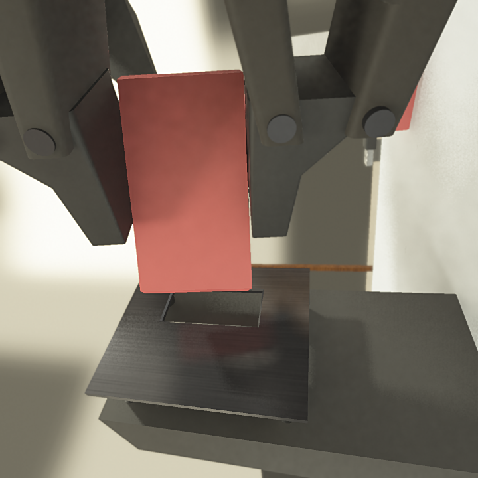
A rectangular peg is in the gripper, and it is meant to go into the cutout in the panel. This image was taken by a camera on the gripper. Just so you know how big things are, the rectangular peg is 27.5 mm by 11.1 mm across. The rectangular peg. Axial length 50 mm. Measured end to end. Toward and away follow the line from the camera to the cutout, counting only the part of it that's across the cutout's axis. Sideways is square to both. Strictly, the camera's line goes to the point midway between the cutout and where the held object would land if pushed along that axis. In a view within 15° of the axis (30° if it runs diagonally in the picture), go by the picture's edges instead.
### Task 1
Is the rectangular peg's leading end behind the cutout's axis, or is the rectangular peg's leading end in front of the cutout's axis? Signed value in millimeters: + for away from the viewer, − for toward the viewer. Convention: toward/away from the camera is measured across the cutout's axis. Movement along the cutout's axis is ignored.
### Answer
-2.6
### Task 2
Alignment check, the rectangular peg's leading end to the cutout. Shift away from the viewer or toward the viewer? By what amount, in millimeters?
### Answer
Away, 2.6 mm
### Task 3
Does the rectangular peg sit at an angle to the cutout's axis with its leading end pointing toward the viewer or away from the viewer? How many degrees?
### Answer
Toward, 27.4 deg
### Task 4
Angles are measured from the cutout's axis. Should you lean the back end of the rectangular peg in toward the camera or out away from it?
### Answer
toward
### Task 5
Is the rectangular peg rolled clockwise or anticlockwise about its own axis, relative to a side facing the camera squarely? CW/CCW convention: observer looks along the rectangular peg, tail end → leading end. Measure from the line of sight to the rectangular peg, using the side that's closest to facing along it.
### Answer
Clockwise
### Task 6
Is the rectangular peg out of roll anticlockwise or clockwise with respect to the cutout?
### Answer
Anticlockwise
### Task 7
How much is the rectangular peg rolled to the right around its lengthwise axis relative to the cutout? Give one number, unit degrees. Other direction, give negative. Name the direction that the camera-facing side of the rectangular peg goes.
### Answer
+10.8
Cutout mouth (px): [212, 304]
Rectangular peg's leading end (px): [199, 285]
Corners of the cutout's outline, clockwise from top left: [174, 287], [262, 289], [257, 325], [161, 320]
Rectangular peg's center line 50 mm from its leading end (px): [184, 80]
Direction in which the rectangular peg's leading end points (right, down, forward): [0.04, 0.98, 0.20]
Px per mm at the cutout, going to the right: 3.4
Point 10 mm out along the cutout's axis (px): [204, 283]
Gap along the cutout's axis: 13.0 mm
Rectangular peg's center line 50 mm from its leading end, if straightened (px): [121, 88]
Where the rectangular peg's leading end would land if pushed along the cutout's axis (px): [210, 313]
